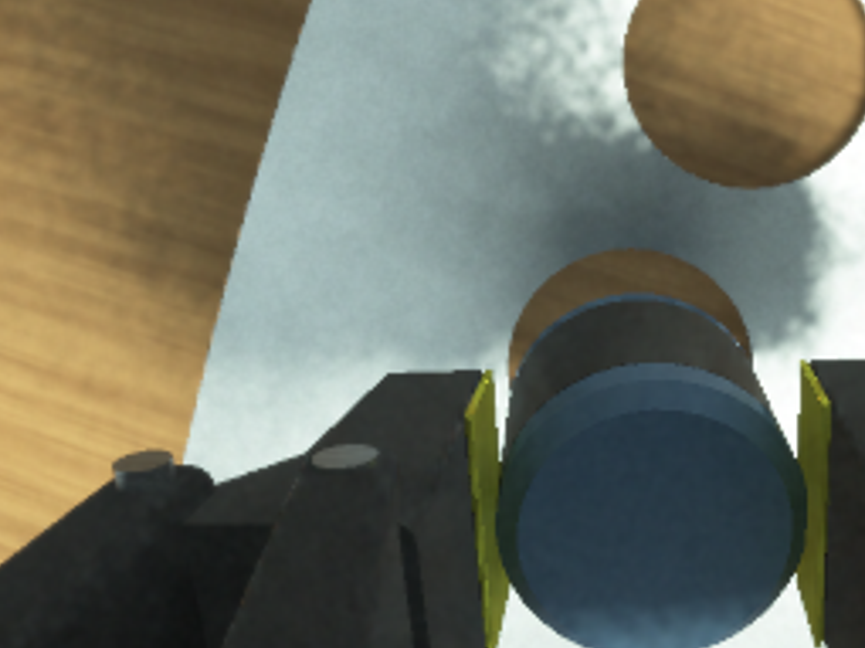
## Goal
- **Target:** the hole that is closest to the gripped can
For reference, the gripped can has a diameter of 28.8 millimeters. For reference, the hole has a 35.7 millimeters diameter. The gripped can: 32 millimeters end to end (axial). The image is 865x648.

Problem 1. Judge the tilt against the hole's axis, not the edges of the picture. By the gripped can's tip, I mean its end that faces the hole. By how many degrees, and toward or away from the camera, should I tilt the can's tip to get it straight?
3 degrees, away from the camera.
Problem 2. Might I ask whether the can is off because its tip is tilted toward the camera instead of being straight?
Yes
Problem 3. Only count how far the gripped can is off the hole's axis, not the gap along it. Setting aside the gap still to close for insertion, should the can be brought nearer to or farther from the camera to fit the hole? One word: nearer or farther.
farther
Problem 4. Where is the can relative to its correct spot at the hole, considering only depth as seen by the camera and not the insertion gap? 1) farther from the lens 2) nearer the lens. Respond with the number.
2
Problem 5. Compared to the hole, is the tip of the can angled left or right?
Left.
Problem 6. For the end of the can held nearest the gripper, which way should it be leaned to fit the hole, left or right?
left
